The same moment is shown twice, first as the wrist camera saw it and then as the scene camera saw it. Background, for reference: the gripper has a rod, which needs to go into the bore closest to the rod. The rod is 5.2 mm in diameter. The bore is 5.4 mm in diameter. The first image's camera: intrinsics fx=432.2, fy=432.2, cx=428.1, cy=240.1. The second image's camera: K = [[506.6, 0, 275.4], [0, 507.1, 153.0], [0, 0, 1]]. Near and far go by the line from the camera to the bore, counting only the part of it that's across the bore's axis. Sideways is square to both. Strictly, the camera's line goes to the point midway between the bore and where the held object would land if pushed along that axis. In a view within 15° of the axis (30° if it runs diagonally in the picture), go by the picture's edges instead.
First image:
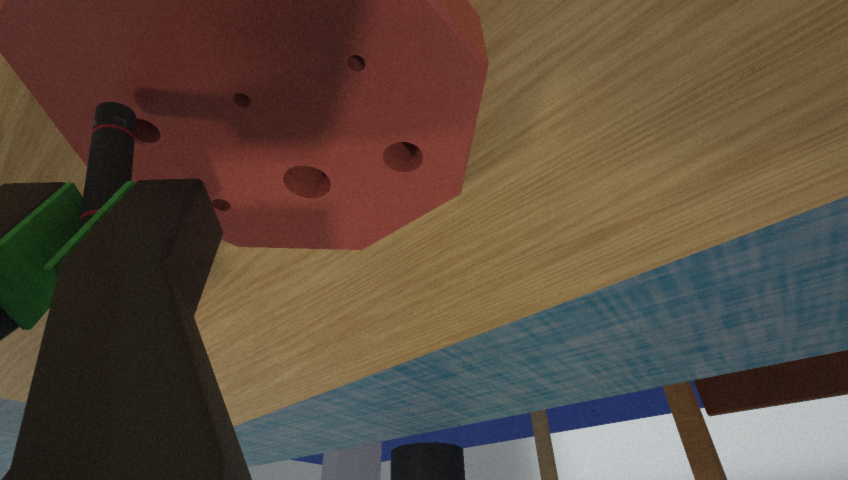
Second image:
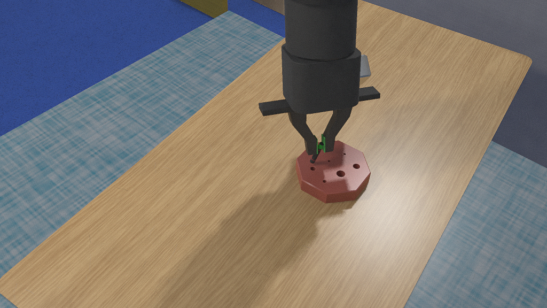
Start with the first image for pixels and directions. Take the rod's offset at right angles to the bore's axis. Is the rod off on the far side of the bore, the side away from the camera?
No
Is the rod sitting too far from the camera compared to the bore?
No
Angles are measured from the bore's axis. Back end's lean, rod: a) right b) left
a
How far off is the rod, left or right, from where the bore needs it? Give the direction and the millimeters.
4.2 mm left
